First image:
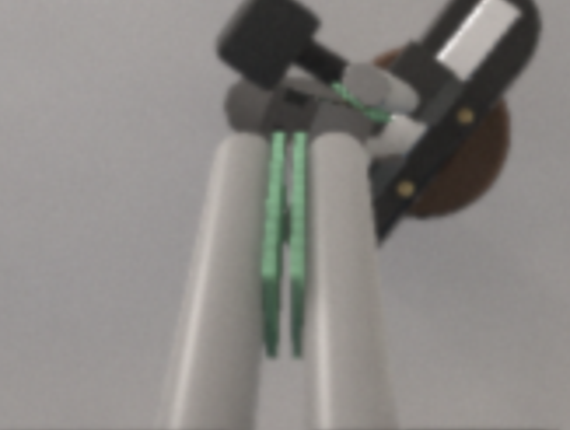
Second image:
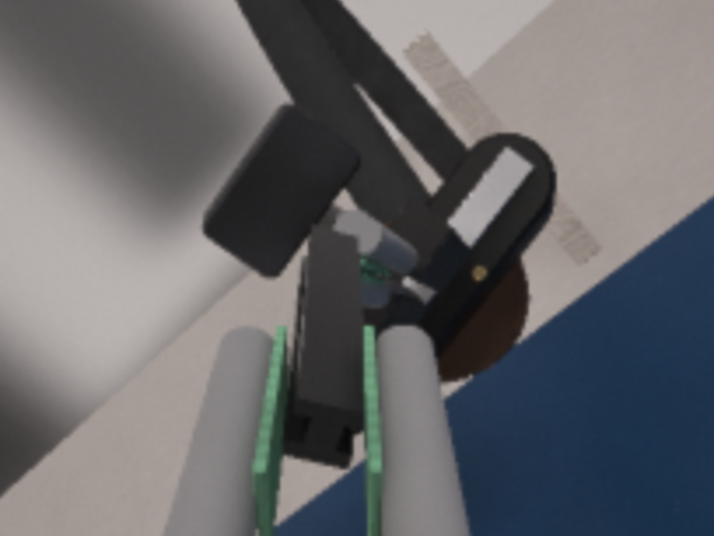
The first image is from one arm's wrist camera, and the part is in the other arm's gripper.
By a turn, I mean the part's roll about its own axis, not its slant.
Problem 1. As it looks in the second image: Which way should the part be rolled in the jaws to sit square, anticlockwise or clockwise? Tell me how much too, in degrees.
16.9 degrees anticlockwise

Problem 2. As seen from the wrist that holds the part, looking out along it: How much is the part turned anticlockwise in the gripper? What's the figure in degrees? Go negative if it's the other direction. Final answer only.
-16.9

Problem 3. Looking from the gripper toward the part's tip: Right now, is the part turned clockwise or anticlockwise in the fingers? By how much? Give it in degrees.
16.9 degrees clockwise
